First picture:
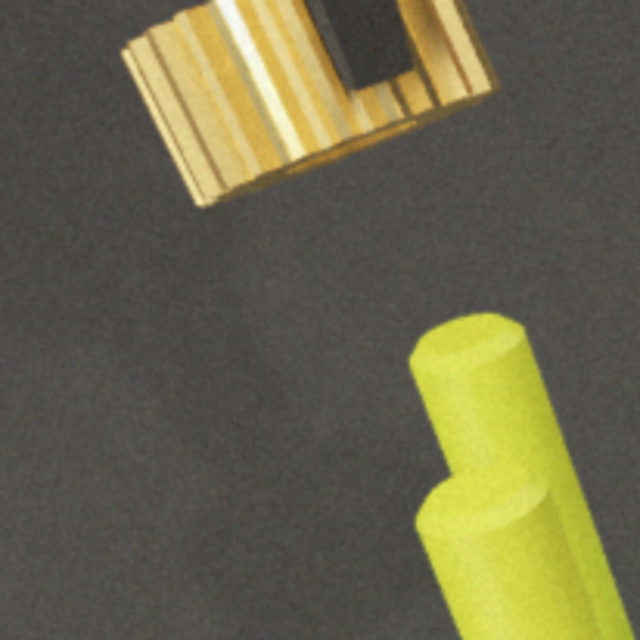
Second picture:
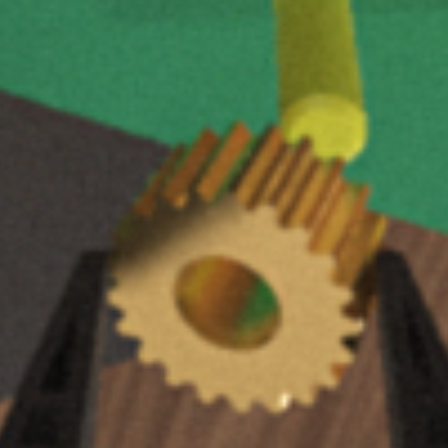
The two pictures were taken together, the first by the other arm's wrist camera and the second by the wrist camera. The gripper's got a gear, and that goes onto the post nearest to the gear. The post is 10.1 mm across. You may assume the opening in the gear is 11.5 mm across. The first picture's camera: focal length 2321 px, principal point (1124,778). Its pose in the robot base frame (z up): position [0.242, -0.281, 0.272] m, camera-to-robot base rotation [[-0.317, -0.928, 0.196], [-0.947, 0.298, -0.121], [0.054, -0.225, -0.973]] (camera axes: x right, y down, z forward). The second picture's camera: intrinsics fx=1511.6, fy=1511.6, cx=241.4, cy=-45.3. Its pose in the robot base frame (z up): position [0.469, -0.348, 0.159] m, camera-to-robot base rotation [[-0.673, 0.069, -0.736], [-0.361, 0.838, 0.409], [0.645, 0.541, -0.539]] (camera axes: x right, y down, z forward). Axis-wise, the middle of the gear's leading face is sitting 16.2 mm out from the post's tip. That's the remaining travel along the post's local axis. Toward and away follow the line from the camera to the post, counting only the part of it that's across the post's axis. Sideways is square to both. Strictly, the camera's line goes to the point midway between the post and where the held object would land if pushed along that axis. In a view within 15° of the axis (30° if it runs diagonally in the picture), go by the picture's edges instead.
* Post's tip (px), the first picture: (462,334)
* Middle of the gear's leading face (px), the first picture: (352,146)
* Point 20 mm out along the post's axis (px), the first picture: (378,110)
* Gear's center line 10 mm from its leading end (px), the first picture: (297,30)
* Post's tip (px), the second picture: (323,137)
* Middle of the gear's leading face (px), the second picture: (267,230)
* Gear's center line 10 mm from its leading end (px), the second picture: (236,286)
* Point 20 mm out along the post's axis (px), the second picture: (332,242)
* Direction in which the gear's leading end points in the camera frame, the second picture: [0.32, -0.41, 0.85]
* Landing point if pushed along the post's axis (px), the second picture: (265,146)
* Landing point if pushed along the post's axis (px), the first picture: (419,322)
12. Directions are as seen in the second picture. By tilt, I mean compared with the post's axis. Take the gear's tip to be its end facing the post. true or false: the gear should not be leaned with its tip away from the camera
true
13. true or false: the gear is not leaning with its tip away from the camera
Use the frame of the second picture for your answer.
false
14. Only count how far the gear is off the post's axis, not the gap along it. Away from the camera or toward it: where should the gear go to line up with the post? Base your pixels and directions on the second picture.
Toward it
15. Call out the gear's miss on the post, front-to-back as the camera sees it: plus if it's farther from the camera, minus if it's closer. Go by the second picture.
+0.9 mm
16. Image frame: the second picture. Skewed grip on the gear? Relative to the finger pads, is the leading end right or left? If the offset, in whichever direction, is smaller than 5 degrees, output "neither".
Right
